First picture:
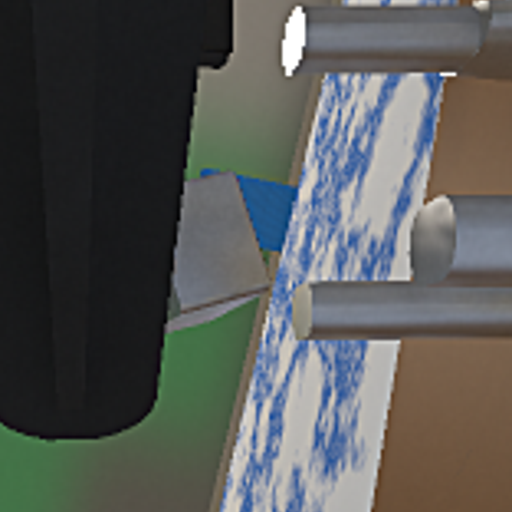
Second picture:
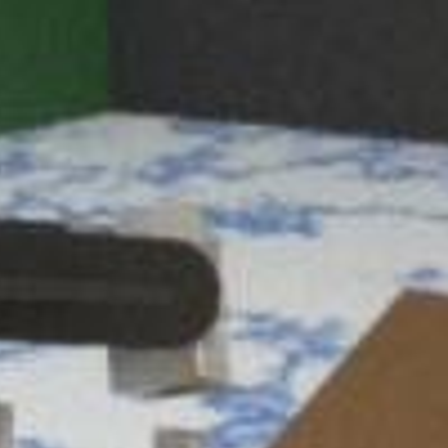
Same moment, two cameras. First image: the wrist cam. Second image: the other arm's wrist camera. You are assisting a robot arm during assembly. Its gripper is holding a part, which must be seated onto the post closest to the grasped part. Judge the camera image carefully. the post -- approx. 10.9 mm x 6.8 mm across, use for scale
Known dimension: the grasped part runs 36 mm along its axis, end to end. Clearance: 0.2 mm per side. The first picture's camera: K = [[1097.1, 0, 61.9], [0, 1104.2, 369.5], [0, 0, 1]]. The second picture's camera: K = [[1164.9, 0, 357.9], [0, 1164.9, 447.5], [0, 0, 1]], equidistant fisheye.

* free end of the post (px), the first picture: x=301, y=311
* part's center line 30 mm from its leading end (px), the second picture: x=159, y=239
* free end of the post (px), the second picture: x=178, y=431
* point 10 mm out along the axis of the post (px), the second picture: x=181, y=381
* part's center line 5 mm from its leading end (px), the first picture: x=186, y=258
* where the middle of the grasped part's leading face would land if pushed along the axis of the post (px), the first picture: x=295, y=248
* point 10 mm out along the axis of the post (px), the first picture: x=221, y=312

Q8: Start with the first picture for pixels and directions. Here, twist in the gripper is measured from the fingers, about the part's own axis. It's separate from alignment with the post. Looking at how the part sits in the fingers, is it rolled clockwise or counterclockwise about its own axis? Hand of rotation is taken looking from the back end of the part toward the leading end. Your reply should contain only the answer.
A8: clockwise
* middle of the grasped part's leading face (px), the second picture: x=171, y=391
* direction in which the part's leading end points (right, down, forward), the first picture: [0.91, -0.26, 0.31]

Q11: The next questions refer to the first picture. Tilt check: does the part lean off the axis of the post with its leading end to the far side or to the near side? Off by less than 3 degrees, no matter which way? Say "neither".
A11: far side

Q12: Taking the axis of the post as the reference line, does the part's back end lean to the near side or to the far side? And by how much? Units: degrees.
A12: near side, 19 degrees

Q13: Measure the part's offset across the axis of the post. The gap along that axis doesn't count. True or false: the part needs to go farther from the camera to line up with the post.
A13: False
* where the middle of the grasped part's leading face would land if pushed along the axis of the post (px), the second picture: x=169, y=440
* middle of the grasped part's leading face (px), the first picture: x=221, y=249
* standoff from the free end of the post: 0.0095 m

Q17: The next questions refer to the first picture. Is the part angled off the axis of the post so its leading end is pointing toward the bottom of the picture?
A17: no

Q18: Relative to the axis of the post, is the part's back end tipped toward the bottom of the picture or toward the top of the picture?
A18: down

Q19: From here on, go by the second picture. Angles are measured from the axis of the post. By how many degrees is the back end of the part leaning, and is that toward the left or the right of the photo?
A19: 7°, toward the left.
